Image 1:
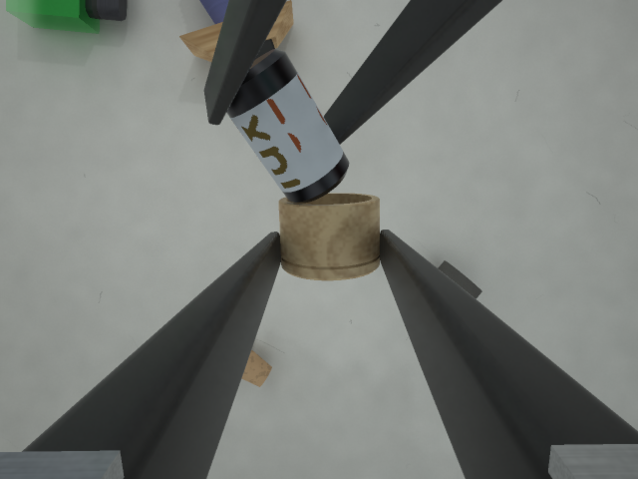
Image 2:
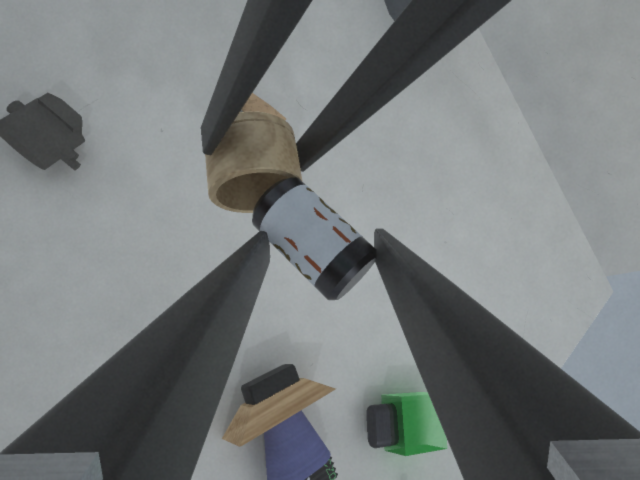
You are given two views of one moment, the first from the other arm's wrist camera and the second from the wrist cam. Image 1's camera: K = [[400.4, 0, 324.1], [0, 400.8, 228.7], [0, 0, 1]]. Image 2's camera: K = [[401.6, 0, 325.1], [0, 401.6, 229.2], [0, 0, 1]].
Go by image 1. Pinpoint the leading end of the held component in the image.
[320, 183]

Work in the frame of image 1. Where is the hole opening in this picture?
[329, 198]

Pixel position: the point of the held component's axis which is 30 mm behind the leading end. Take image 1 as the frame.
[268, 102]

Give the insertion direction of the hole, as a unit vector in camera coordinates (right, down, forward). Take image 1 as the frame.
[0.02, 0.98, 0.20]

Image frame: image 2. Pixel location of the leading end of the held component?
[273, 199]

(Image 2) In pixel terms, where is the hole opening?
[257, 193]

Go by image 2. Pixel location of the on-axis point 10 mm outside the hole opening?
[260, 217]

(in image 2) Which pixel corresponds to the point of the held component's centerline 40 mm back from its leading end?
[354, 277]

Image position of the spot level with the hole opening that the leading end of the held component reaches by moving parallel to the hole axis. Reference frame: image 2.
[271, 185]

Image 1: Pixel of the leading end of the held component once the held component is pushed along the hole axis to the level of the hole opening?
[321, 201]

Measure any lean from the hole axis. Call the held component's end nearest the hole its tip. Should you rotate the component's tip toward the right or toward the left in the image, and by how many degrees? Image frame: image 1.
Toward the left, 28.8°

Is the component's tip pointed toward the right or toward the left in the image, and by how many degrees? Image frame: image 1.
Toward the right, 28.8°

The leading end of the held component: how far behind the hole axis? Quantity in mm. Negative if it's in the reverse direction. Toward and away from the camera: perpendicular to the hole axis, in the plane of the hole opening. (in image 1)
-6.6

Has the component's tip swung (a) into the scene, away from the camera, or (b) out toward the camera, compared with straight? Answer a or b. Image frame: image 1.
a

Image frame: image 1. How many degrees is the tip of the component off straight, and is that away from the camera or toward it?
20.4°, away from the camera

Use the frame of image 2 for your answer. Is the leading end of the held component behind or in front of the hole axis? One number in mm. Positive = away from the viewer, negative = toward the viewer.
-4.5

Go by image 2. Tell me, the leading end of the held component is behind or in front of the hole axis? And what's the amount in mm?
In front, 4.5 mm
